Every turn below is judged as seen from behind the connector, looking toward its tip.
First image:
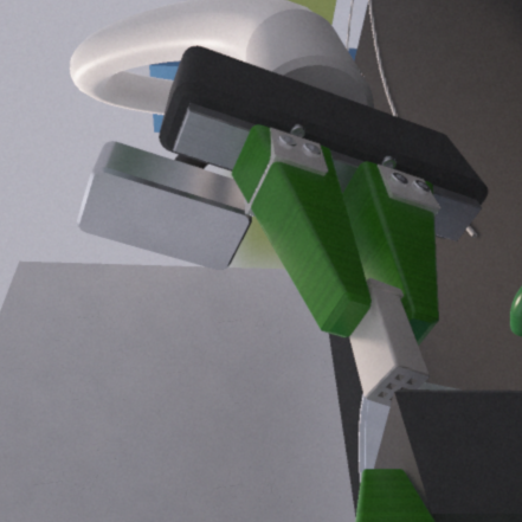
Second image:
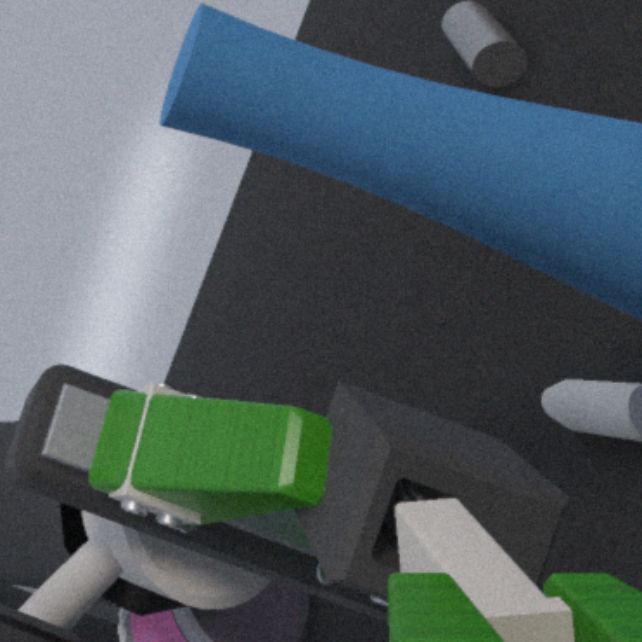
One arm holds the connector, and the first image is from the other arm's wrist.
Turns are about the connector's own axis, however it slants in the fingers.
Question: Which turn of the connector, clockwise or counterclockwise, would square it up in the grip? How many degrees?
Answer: clockwise, 5°
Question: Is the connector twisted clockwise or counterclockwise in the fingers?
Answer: counterclockwise
